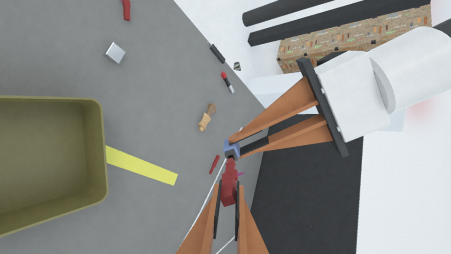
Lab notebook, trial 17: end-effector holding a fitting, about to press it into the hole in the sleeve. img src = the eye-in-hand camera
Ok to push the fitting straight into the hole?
Yes. It's lined up and straight, so push it straight in.

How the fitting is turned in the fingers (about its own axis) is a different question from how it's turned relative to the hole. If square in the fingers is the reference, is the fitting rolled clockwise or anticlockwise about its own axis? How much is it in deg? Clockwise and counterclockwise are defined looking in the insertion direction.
Hard to tell from this view: probably between 11 deg anticlockwise and 61 deg anticlockwise. A closer look or another angle would help.

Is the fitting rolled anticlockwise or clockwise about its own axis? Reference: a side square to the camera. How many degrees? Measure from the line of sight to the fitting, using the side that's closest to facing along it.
Unclear from this view: somewhere between 12 deg clockwise and 38 deg anticlockwise. A closer look or another angle would help.

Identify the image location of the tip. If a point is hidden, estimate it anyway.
[230, 160]

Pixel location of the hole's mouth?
[231, 157]

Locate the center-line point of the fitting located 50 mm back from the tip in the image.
[228, 200]

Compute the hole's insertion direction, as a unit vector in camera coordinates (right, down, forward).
[0.06, -0.34, 0.94]

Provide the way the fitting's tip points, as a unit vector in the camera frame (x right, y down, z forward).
[0.06, -0.34, 0.94]

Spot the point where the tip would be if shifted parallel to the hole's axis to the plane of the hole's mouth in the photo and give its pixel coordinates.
[231, 158]

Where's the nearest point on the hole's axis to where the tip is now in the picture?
[230, 159]
